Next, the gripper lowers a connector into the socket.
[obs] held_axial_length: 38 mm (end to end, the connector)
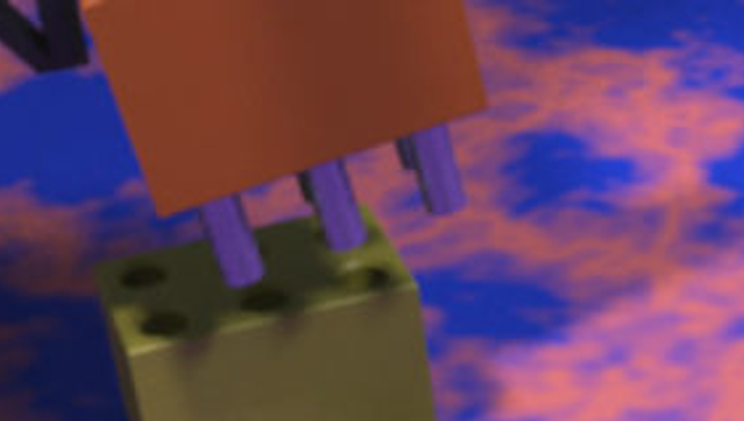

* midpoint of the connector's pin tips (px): (334, 216)
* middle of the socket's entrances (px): (252, 273)
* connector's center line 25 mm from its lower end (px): (271, 16)
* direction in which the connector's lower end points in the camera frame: [0.18, 0.74, 0.64]
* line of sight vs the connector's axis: 61°
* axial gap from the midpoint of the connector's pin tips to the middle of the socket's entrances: 10.1 mm
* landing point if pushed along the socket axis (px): (346, 293)
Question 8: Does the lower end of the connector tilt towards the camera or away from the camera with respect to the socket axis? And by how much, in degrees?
away, 1°
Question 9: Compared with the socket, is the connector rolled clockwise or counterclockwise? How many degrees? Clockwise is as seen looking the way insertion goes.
clockwise, 2°
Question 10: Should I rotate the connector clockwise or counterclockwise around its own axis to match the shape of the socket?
counterclockwise
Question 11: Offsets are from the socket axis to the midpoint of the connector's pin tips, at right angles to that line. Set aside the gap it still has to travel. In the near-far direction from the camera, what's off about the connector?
It's too near the camera.
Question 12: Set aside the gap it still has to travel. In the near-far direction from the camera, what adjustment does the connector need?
Move it farther from the camera.
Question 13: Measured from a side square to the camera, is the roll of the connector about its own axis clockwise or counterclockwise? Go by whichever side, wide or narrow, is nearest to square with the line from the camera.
counterclockwise
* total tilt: 8°
